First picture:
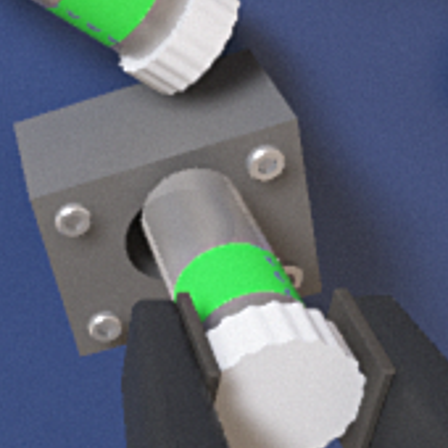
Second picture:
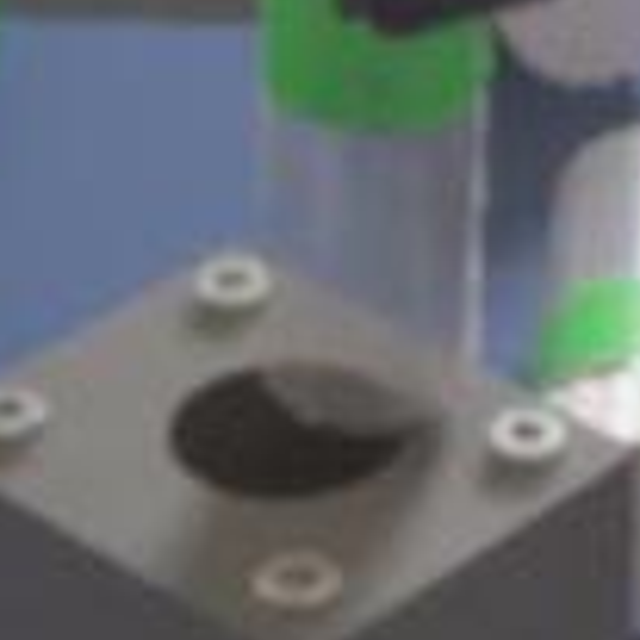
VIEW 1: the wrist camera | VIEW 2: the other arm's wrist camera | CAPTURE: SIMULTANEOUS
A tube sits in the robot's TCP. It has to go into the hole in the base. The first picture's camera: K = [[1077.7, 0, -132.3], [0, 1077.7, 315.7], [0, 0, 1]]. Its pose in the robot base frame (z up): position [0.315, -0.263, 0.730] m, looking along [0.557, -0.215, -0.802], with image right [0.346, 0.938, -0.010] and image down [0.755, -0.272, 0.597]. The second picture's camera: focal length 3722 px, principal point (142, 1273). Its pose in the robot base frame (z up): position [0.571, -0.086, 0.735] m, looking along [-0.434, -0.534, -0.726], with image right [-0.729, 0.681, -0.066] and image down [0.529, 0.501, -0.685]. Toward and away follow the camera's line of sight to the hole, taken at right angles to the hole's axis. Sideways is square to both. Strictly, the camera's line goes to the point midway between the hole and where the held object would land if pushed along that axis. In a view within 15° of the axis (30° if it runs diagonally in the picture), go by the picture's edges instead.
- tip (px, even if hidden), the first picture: (189, 208)
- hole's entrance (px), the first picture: (179, 236)
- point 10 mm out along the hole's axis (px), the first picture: (194, 272)
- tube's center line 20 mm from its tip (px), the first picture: (223, 277)
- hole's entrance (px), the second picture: (286, 429)
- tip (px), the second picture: (367, 380)
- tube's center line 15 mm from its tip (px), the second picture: (371, 188)
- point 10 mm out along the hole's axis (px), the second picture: (281, 306)
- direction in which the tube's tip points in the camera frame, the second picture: [0.03, 0.70, 0.72]
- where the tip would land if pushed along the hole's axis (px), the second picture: (368, 404)
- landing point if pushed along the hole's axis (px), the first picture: (186, 201)
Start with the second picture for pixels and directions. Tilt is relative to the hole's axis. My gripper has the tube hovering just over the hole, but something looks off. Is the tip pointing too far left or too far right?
Too far left.
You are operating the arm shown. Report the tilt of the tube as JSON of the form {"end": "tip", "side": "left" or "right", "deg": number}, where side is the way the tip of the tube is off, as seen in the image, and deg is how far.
{"end": "tip", "side": "left", "deg": 2.1}
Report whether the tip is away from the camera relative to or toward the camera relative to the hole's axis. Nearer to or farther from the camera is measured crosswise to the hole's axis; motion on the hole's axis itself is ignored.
away
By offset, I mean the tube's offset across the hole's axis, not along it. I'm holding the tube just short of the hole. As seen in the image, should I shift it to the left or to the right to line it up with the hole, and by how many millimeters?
To the left, 6 mm
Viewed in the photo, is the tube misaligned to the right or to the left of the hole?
Right
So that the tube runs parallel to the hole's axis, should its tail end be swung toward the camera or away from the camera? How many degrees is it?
0.9° toward
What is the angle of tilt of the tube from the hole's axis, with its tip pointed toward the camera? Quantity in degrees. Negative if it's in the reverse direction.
0.9
